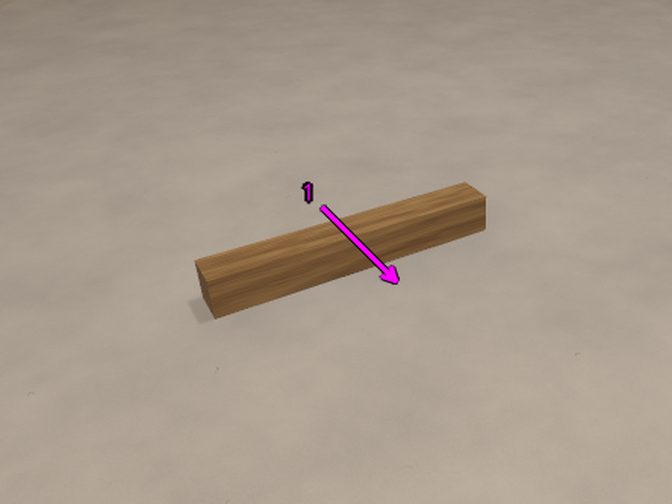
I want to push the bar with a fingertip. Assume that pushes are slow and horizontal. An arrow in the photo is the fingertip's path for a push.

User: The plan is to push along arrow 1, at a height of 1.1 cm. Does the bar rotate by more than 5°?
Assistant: Yes
